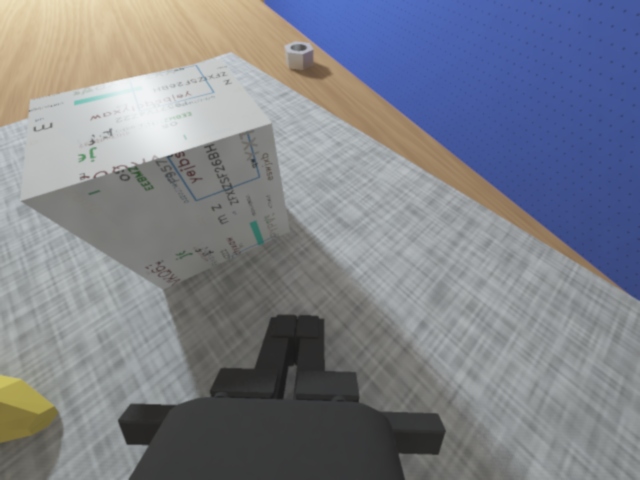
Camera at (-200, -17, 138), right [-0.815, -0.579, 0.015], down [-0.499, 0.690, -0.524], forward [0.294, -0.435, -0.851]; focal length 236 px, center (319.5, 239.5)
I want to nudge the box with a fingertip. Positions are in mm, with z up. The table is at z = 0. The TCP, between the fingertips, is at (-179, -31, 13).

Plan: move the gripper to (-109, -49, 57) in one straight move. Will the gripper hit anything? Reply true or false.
true
